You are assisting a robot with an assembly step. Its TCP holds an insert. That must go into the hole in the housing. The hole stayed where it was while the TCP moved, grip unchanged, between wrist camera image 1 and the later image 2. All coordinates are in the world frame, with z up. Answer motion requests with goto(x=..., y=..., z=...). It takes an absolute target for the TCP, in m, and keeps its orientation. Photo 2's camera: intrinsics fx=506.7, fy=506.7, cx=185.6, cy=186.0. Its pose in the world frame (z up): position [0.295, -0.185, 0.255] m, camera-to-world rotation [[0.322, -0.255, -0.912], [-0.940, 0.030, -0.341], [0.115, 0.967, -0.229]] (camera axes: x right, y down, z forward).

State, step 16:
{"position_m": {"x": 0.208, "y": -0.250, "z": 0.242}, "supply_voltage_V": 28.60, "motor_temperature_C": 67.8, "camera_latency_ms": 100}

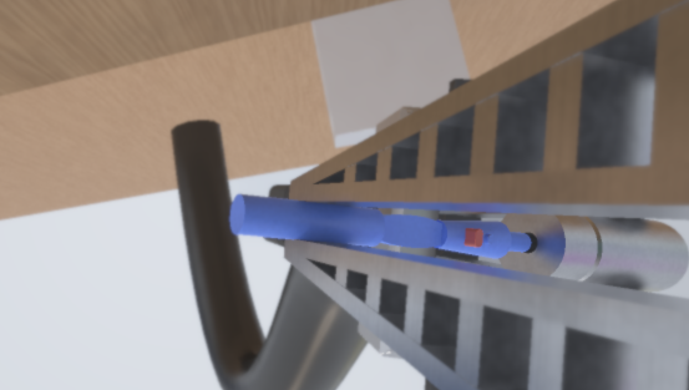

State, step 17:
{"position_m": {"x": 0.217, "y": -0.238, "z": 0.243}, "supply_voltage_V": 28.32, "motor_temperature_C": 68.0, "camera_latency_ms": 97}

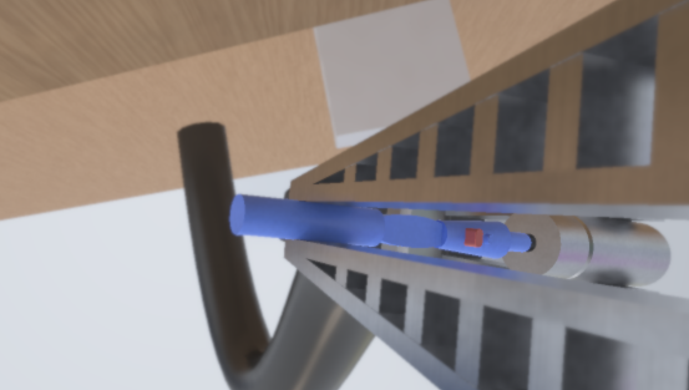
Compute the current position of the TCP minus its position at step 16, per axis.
{"x": 0.009, "y": 0.012, "z": 0.001}
